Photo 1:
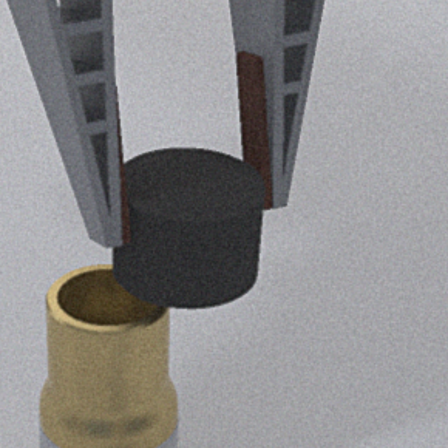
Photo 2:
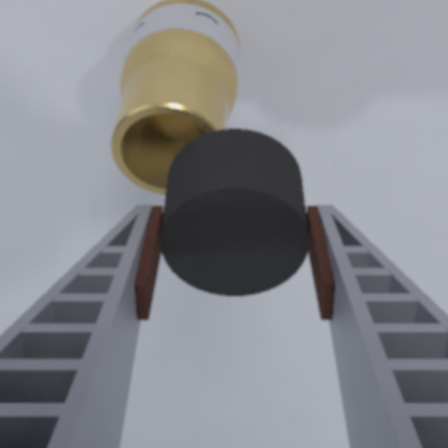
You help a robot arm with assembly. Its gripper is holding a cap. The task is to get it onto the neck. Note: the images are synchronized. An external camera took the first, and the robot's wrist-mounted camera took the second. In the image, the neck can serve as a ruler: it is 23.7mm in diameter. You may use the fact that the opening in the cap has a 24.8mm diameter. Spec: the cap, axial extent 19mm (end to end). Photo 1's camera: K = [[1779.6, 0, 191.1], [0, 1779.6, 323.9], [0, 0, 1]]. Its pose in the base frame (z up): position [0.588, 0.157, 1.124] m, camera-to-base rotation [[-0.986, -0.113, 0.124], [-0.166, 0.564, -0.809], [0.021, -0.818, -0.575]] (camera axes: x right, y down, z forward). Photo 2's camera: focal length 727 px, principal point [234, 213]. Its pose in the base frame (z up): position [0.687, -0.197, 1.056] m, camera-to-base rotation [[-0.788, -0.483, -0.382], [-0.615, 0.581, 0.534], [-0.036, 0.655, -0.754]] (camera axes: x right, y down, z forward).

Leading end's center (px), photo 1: [184, 269]
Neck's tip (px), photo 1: [107, 296]
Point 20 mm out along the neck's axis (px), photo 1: [107, 206]
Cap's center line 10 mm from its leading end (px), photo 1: [187, 224]
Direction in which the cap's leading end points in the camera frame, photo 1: [-0.05, 0.83, 0.56]
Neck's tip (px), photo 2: [167, 153]
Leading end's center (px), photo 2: [234, 183]
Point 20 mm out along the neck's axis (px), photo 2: [155, 216]
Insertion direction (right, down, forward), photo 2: [0.04, -0.66, 0.75]
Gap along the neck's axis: 4.4 mm
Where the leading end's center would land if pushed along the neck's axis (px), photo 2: [235, 170]
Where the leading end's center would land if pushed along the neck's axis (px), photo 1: [184, 289]
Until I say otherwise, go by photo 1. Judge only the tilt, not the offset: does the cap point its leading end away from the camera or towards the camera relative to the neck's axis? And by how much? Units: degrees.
1.1 degrees towards
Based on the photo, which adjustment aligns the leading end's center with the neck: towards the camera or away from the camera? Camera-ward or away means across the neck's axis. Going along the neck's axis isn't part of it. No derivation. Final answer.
Towards
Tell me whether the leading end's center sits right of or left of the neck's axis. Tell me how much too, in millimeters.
14.5 mm right
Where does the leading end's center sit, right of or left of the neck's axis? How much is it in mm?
14.5 mm right
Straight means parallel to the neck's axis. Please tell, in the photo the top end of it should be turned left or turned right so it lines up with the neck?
left
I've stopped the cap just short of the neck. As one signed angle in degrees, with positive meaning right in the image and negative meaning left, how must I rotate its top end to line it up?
-1.7°
